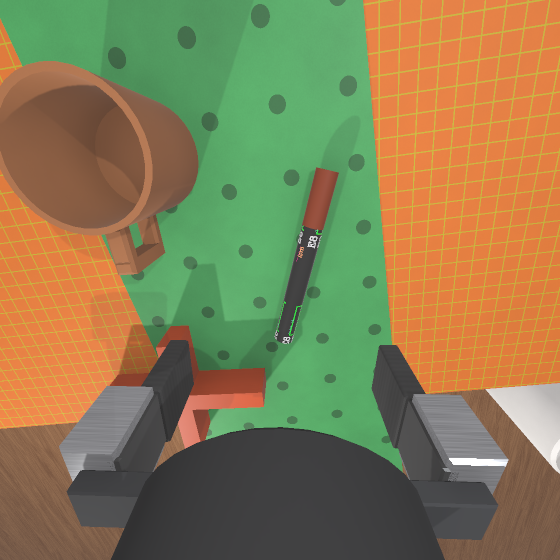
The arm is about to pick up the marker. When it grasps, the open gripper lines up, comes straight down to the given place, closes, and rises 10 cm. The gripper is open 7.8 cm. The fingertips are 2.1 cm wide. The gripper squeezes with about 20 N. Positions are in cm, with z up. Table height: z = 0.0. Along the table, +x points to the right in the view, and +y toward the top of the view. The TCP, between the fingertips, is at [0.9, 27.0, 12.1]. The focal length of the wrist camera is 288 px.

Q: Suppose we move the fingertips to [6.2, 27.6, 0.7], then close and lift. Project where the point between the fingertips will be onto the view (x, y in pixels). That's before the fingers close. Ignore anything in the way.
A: [353, 264]

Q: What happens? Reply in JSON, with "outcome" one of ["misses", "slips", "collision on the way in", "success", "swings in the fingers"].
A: {"outcome": "collision on the way in"}

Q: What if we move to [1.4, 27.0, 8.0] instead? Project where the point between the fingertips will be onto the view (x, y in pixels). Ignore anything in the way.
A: [293, 317]

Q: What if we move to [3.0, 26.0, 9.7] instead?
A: [324, 350]
